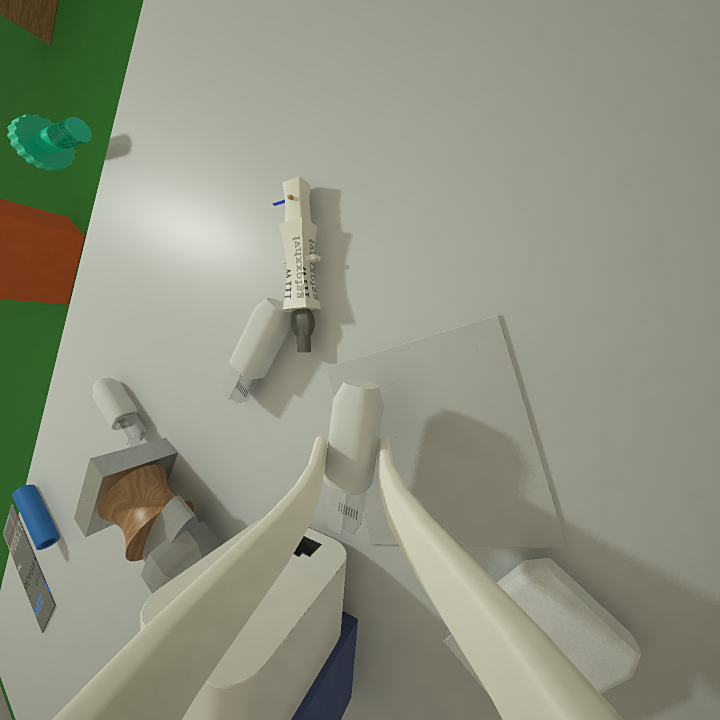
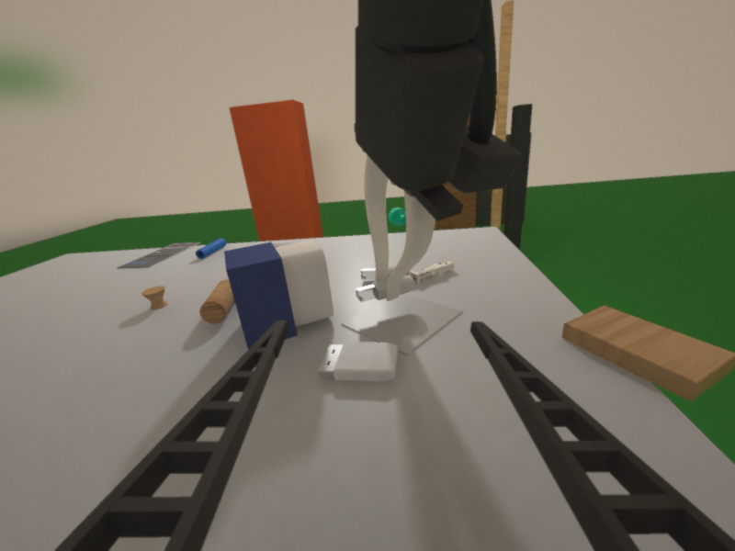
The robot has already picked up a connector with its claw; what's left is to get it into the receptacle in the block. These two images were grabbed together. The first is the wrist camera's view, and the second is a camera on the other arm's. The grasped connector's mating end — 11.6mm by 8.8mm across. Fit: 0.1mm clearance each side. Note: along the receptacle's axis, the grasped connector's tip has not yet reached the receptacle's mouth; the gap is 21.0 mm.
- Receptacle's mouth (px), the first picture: [302, 544]
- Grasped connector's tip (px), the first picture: [342, 522]
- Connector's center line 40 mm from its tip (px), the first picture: [358, 409]
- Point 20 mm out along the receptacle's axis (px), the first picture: [305, 496]
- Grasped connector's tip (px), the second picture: [357, 295]
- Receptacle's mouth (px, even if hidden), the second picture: [326, 300]
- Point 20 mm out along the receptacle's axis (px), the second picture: [348, 294]
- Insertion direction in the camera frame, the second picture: [-0.91, 0.23, -0.34]
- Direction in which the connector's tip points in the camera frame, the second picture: [-0.94, 0.23, -0.27]
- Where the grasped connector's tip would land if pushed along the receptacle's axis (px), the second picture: [333, 302]
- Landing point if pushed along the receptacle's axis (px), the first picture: [337, 579]

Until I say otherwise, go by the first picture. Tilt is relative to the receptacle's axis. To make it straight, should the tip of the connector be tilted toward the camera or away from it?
The tip should be tilted 3° toward the camera.

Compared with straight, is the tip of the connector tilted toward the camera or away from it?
The tip is tilted 3° away from the camera.

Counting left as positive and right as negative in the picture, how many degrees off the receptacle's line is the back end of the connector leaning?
-3°

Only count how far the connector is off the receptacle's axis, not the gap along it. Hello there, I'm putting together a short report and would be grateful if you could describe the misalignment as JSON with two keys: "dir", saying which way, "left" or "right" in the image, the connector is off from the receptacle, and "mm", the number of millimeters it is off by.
{"dir": "right", "mm": 13.8}

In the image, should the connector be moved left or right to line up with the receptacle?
Left

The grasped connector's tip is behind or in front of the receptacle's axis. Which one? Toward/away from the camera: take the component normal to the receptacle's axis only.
In front
